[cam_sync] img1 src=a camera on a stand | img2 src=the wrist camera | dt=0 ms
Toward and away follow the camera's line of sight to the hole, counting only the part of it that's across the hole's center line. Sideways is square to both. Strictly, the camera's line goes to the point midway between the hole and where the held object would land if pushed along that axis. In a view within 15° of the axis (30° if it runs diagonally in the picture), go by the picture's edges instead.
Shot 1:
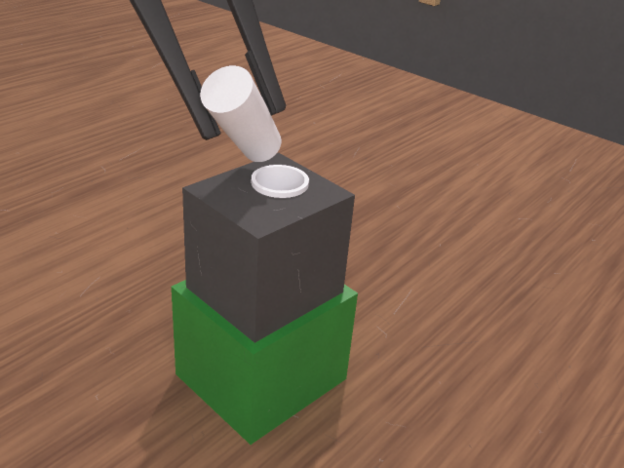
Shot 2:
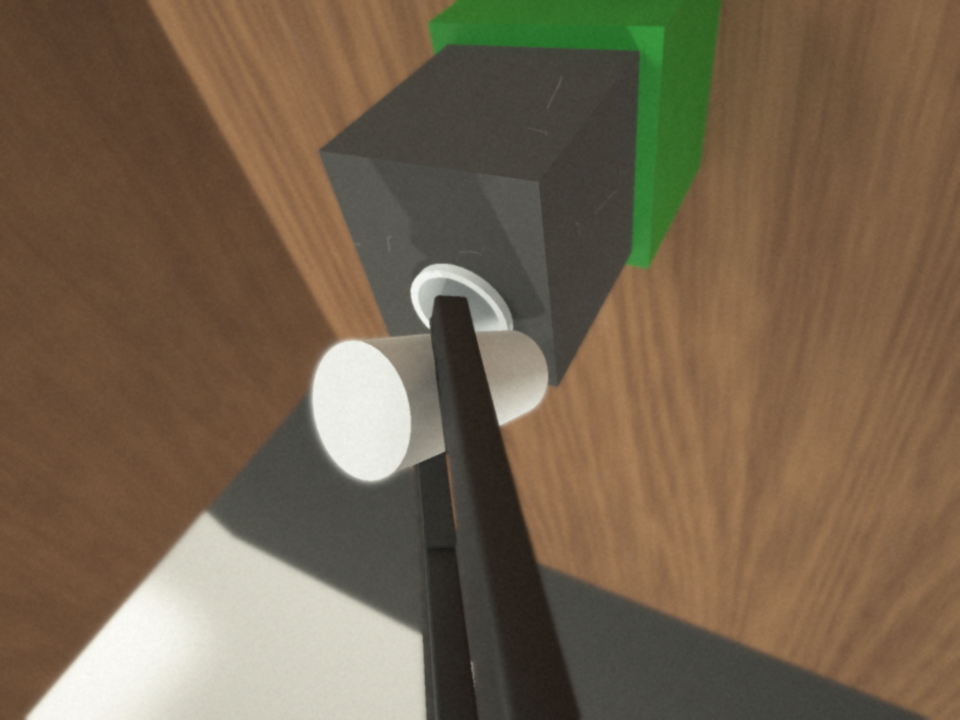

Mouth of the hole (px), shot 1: (280, 178)
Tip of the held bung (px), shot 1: (262, 144)
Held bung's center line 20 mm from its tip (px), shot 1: (246, 119)
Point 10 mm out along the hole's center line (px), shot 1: (281, 157)
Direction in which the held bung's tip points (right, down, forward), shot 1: [0.26, 0.40, 0.88]
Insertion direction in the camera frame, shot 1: [-0.07, 0.83, 0.55]
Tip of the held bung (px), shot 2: (510, 372)
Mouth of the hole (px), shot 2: (458, 314)
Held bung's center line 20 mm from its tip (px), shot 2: (450, 387)
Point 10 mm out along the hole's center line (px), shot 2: (435, 345)
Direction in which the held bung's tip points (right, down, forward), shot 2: [0.59, -0.12, 0.80]
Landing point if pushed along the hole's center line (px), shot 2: (527, 344)
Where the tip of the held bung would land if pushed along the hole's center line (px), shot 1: (261, 161)

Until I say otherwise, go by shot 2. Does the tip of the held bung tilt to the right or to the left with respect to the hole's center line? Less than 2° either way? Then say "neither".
Right

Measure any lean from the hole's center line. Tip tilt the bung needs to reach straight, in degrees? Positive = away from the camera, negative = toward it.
-28.5°

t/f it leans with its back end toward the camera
true

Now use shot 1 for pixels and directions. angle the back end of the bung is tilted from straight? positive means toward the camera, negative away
+32.5°
